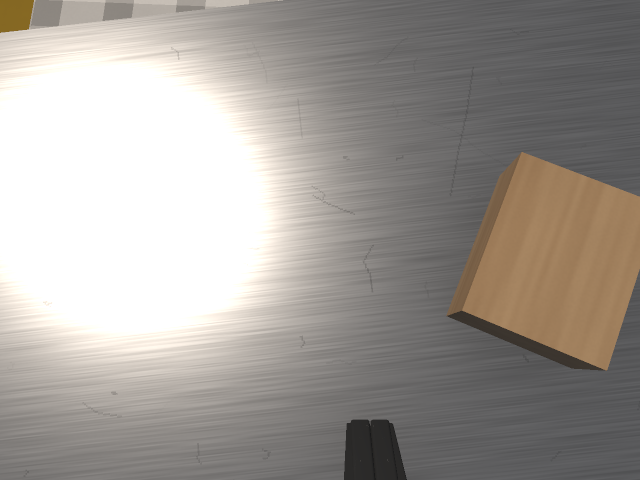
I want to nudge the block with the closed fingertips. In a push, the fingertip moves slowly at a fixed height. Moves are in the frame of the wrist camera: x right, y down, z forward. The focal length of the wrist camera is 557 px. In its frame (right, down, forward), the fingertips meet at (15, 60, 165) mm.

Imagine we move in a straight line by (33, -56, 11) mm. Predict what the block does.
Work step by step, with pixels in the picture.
The push goes from (369, 442) to (471, 253).
In the picture, it goes mostly up.
The center of mass is at (547, 263). Projected to the push's height, it's at (539, 266).
The push's line passes left of the center of mass.
Pushing up, left of the center of mass, turns it clockwise.
Answer: It slides, and turns clockwise by about 30° (seen from above).
